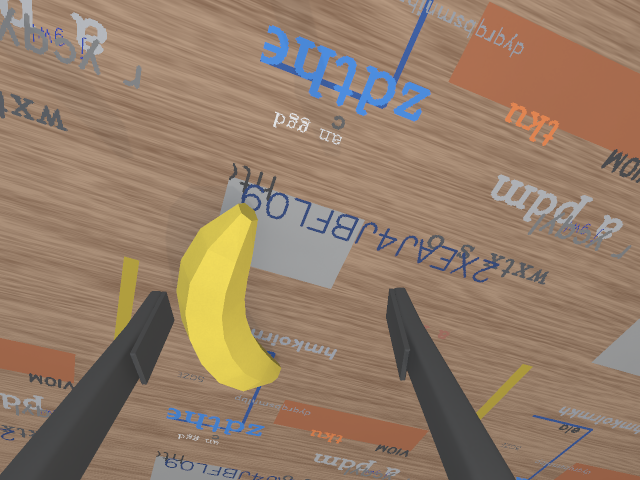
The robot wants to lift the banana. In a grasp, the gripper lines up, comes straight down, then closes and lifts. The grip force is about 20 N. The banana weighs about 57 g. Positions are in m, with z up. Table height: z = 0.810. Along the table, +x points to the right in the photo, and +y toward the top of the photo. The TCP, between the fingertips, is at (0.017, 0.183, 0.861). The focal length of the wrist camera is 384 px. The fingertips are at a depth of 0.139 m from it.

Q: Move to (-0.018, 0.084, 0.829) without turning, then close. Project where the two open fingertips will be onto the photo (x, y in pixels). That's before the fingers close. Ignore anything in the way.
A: (163, 399) and (300, 397)

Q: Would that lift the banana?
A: No.

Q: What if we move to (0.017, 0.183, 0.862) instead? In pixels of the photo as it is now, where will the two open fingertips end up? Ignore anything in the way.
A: (170, 306) and (387, 303)

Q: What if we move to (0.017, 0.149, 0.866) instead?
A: (184, 378) and (381, 375)
